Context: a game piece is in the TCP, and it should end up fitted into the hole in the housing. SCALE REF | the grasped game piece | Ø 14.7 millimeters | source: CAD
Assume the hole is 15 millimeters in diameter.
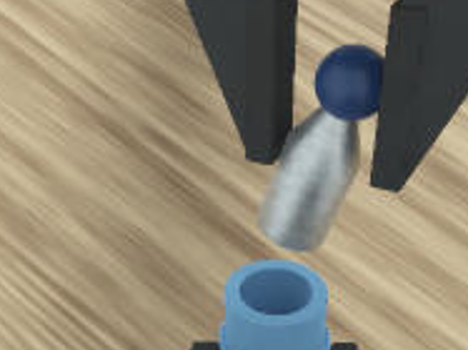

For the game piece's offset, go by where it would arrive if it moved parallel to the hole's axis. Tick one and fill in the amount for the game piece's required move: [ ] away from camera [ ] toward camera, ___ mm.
Toward camera, 7.0 mm
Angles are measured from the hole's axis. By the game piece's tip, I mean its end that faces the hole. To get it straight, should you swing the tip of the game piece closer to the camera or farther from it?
closer
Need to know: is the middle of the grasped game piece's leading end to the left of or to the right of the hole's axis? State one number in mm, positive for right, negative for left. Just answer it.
2.5
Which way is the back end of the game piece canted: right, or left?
It's canted right.
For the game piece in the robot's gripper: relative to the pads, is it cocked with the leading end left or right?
Left
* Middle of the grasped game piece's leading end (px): (290, 227)
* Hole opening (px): (276, 290)
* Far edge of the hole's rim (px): (277, 268)
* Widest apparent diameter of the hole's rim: 73 px
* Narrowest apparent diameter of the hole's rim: 47 px
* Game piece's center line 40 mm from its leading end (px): (366, 51)
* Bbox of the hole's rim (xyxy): [239, 268, 312, 315]
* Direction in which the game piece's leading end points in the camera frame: [-0.27, 0.75, 0.60]
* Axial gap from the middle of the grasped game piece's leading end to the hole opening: 10.9 mm
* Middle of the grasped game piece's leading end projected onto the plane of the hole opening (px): (288, 270)
